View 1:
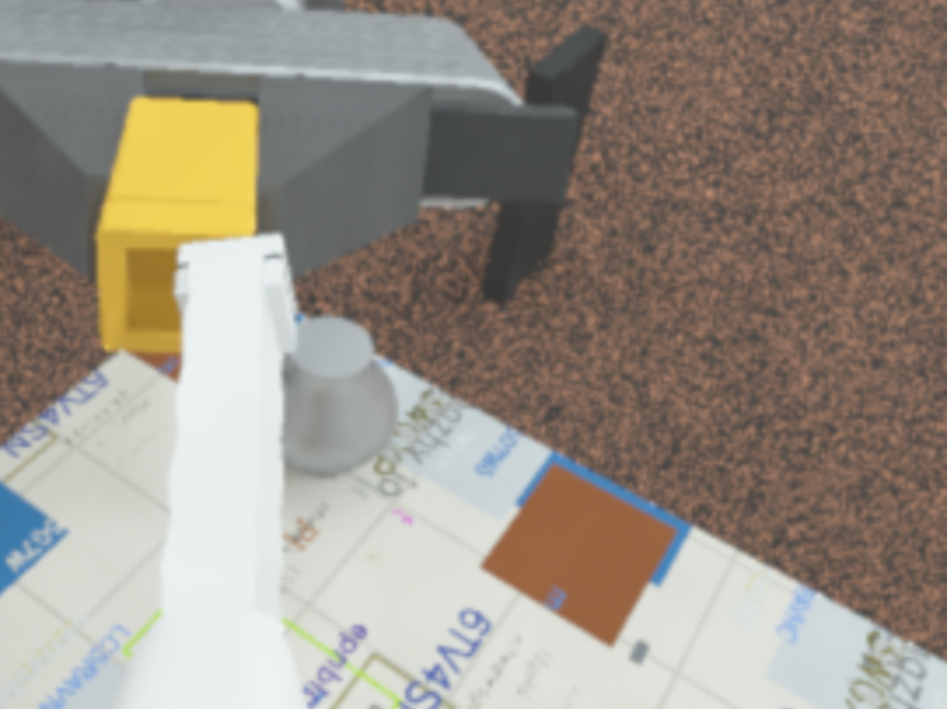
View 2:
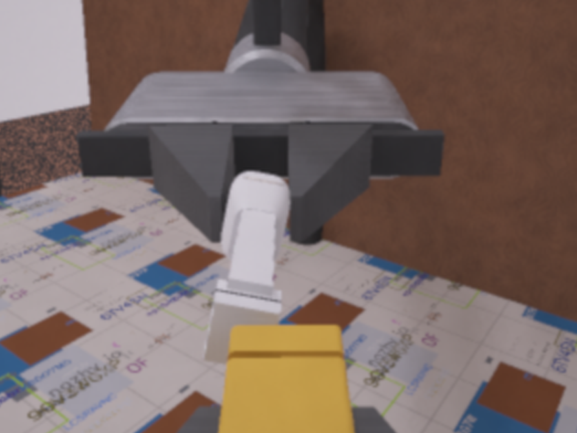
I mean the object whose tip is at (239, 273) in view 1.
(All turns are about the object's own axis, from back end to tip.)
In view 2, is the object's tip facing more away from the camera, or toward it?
toward
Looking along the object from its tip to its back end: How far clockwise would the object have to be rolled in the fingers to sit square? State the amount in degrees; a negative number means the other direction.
-12
